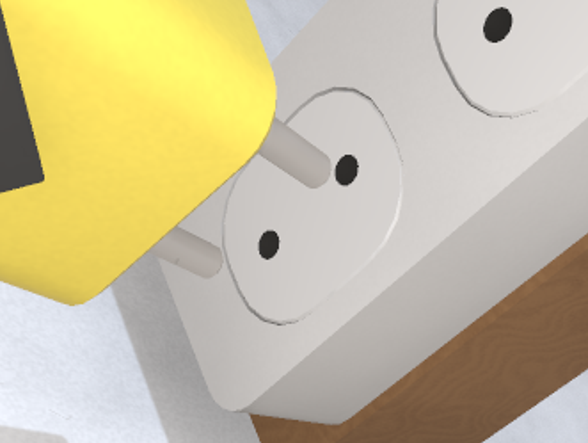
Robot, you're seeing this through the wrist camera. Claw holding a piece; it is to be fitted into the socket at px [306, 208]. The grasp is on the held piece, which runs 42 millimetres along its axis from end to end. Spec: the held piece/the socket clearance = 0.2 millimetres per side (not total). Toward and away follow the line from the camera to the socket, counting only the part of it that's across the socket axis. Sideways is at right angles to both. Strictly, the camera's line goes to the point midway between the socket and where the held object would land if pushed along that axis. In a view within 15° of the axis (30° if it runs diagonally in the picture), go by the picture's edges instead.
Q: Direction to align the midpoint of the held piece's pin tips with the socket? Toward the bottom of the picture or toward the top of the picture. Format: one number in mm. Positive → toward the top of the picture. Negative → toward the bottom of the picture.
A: 3.7
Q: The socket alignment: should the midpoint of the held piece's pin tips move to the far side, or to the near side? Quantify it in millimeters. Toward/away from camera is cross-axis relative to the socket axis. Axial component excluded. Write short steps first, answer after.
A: Leading end at (265, 219), socket at (306, 208)
Gap along the axis ≈ 23.8 mm
Pushed straight in, it lands at (390, 271)
Its miss has a component of 100.4 px to the near side
Scale that way ≈ 4.84 px/mm
Offset = 100.4 / 4.84 = 20.7 mm
Final answer: 20.7 mm to the far side
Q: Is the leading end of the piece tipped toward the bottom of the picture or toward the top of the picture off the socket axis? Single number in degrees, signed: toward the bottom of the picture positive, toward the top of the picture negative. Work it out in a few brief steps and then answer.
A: Leading end at (265, 219)
20 mm back along its center line: (113, 131)
If it were straight, that would be at (109, 156)
The difference has a component of 24.8 px toward the top of the picture
At about 10.08 px/mm, that's 24.8 / 10.08 = 2.5 mm
Its back end leans asin(2.5 / 20) = 7° that way, so its leading end points toward the bottom of the picture
Final answer: 7
